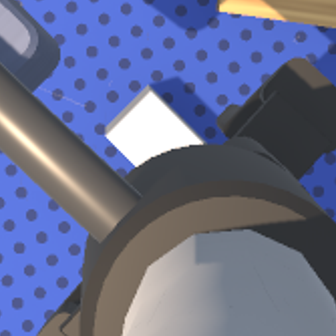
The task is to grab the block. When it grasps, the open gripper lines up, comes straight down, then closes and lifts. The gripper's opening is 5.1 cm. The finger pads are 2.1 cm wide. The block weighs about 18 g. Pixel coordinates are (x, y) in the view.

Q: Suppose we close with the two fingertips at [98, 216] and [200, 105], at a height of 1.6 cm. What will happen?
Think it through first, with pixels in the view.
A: Way in: clear.
The fingers overlap it by 1.2 cm from their tips.
Width at the pads: 2.1 cm
Once gripped, the pads press on it head-on.
Weight: about 18 g
Center of mass: [162, 145], 0.0 cm horizontally from the middle of where it's gripped
The pads can hold that.
Answer: It's held firmly, and lifts cleanly.
